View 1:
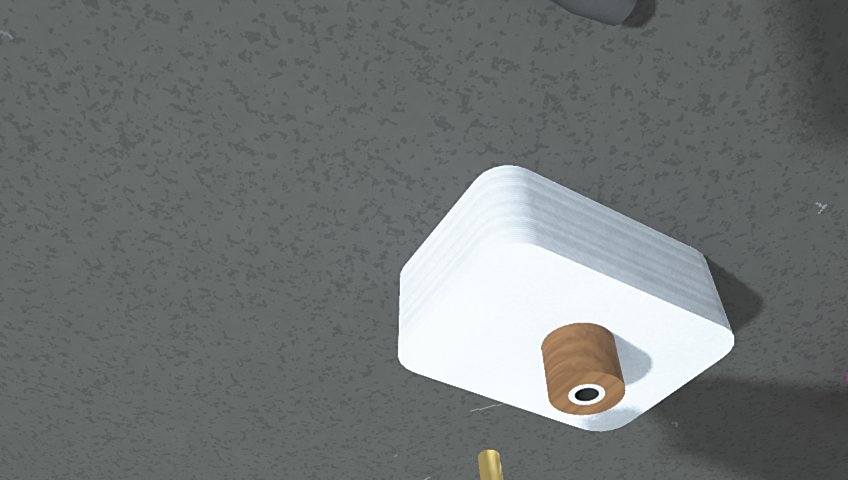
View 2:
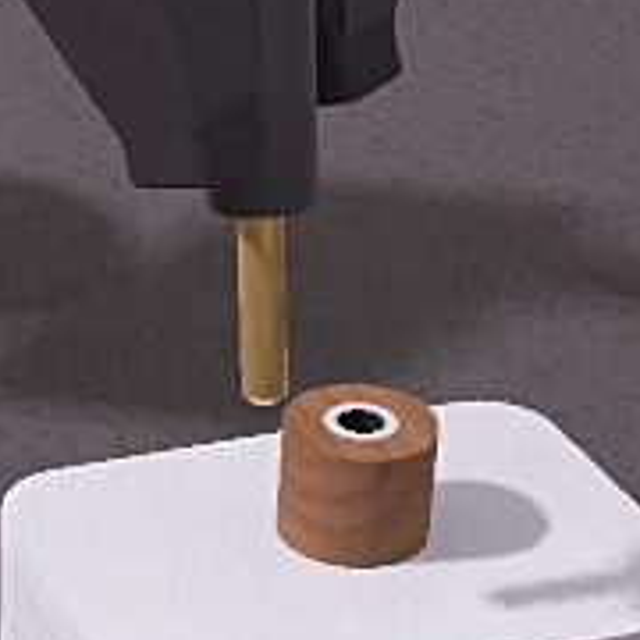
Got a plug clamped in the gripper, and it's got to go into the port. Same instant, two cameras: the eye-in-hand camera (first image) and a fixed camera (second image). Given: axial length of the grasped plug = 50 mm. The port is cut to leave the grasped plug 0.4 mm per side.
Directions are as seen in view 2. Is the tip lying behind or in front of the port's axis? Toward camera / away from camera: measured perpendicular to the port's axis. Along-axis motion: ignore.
in front

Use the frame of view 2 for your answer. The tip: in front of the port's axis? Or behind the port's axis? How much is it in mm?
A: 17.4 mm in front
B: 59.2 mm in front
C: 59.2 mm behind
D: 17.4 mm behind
A

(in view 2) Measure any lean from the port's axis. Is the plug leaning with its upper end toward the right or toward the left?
Its upper end is leaning toward the left.

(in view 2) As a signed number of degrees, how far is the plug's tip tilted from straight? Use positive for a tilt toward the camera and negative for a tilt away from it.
+6°

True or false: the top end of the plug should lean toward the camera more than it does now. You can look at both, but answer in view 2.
True
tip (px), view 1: (488, 453)
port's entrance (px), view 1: (586, 394)
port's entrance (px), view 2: (361, 421)
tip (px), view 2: (264, 398)
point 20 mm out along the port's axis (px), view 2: (377, 228)
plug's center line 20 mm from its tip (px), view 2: (259, 177)
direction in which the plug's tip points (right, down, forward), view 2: [0.05, 0.91, 0.40]
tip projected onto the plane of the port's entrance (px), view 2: (257, 509)
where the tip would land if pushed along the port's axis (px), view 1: (484, 401)
